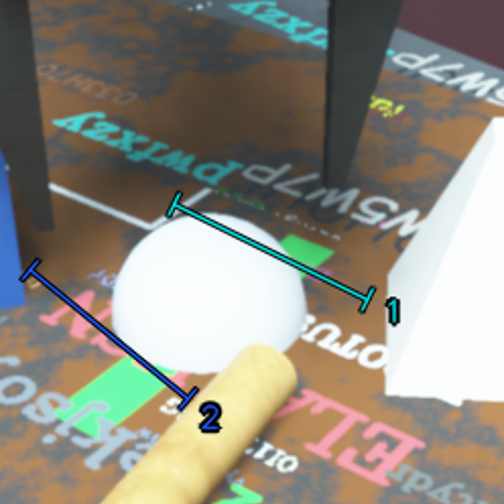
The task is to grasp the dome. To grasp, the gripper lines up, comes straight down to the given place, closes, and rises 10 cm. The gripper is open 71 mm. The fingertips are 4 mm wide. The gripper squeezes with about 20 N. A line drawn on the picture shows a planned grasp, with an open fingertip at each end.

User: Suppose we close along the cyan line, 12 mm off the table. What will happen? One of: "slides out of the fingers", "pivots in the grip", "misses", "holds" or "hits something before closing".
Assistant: slides out of the fingers
